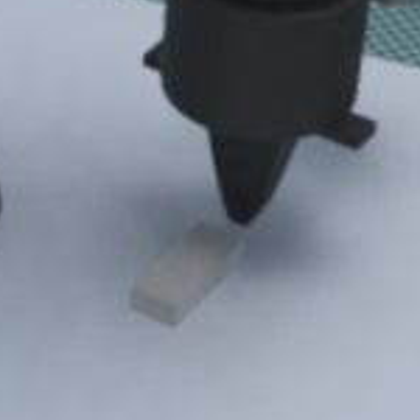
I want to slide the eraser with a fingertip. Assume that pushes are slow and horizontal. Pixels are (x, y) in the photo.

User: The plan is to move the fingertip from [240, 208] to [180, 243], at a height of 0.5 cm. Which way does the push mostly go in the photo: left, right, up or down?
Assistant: left

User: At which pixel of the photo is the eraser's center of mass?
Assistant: [187, 273]

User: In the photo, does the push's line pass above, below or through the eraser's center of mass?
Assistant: Above it

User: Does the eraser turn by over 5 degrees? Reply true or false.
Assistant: true
